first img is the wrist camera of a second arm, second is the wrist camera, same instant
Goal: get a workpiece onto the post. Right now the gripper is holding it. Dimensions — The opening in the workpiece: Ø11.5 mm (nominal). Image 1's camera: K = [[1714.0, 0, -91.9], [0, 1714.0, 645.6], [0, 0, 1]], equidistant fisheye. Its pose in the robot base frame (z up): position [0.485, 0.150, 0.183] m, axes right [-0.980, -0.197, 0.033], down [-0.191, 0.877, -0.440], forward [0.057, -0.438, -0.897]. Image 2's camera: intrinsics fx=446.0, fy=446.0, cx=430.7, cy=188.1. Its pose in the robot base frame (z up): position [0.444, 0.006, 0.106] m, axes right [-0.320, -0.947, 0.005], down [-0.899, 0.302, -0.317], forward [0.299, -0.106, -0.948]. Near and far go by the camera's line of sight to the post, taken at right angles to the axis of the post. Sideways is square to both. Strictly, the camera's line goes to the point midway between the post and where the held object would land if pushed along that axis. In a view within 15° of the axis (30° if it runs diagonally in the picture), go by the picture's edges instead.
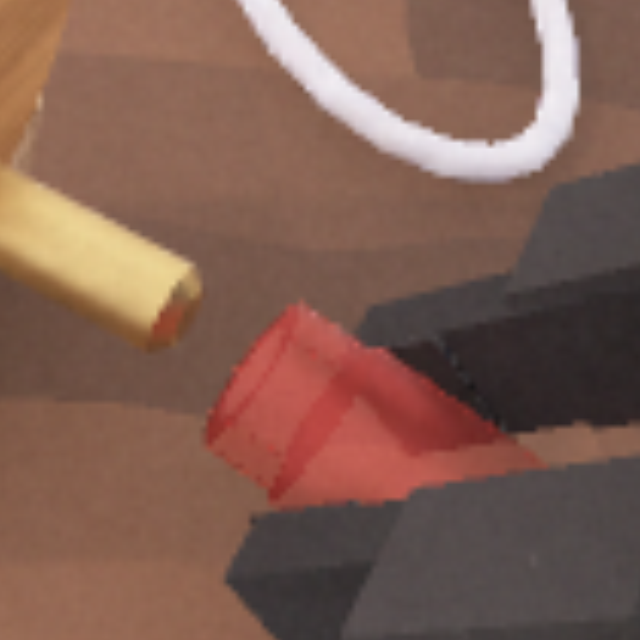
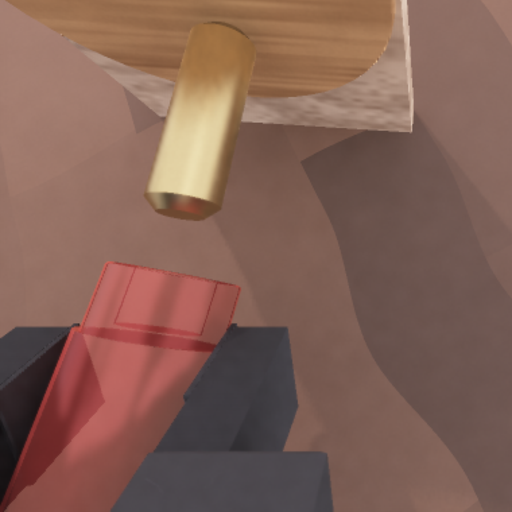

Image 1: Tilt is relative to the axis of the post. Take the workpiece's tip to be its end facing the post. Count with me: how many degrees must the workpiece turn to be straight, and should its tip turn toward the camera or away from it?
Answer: 3 degrees, toward the camera.
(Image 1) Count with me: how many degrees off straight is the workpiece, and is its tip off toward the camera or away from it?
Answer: 3 degrees, away from the camera.
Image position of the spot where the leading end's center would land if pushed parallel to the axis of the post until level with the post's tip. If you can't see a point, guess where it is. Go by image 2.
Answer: (191, 220)
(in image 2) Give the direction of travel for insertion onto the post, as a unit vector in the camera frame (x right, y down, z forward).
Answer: [0.07, -0.95, 0.32]
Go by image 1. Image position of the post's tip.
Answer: (187, 318)
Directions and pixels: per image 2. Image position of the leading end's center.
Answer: (177, 274)
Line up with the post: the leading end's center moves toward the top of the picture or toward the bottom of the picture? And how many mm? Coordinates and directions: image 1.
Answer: 1.8 mm up
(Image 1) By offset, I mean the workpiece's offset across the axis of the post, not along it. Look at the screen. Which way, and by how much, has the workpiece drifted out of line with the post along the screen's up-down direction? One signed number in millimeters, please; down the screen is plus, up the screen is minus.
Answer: +1.8 mm
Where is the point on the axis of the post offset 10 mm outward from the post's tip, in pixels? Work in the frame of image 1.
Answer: (269, 364)
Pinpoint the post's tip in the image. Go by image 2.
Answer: (180, 214)
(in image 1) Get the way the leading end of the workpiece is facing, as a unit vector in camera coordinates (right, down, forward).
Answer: [-0.77, -0.59, 0.25]
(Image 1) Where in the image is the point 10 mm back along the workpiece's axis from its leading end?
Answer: (328, 427)
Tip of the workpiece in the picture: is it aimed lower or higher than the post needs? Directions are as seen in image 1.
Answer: higher
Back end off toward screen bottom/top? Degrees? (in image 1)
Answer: Toward screen bottom, 5°
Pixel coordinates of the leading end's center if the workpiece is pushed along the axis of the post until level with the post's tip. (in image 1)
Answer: (182, 335)
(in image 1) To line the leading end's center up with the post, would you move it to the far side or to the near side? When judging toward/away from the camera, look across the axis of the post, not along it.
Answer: near side
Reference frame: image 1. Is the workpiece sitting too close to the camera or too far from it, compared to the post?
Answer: Too far
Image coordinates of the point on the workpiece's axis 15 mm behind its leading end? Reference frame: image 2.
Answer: (141, 380)
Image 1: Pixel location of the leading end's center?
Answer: (252, 374)
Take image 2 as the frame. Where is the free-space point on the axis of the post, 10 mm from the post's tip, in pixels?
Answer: (163, 281)
